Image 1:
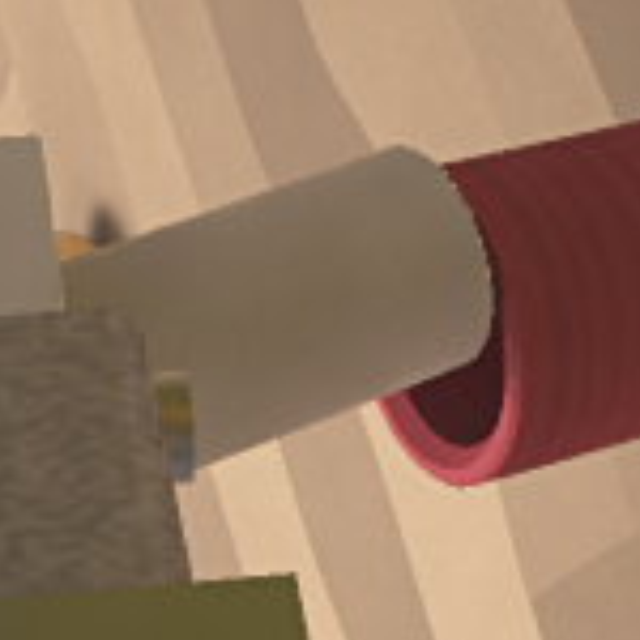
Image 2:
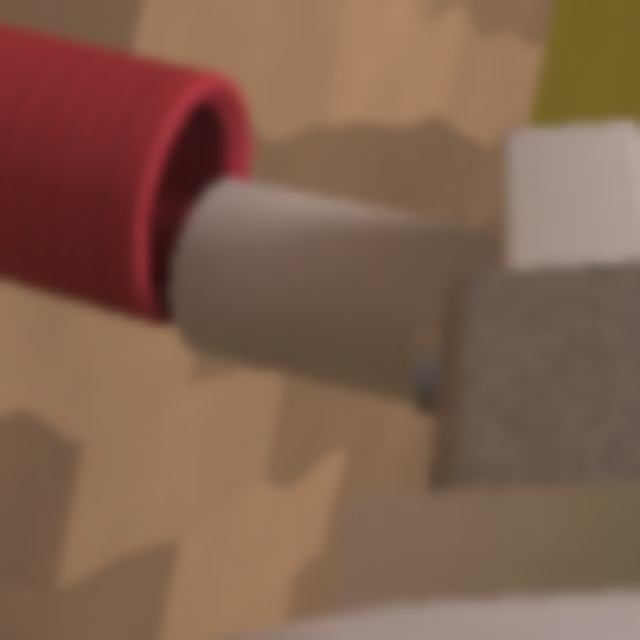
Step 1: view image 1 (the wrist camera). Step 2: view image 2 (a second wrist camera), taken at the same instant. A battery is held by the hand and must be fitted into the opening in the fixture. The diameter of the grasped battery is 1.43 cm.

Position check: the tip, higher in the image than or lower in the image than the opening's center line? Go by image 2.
lower
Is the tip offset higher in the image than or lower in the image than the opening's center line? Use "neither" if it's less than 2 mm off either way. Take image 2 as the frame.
lower
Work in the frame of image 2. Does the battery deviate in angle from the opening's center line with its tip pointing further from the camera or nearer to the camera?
further
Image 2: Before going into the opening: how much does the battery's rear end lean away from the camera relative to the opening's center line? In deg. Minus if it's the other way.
-7
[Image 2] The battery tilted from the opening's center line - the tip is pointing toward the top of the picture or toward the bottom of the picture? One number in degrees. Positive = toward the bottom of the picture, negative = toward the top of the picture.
2
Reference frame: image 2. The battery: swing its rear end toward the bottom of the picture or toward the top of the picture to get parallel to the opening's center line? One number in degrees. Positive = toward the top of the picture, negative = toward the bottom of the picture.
-2
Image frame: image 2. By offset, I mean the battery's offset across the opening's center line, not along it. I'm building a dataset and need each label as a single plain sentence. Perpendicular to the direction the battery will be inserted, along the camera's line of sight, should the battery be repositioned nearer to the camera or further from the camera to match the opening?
It should be repositioned nearer to the camera.
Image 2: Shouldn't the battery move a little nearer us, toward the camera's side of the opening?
Yes
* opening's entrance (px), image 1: (429, 331)
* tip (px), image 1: (430, 253)
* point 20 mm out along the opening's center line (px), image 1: (143, 397)
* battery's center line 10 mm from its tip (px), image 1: (293, 305)
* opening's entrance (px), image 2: (198, 202)
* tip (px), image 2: (214, 266)
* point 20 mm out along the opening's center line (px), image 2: (440, 260)
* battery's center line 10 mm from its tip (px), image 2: (325, 291)
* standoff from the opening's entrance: 1 mm
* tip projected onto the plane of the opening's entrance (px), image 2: (203, 263)
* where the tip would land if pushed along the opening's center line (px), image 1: (443, 250)
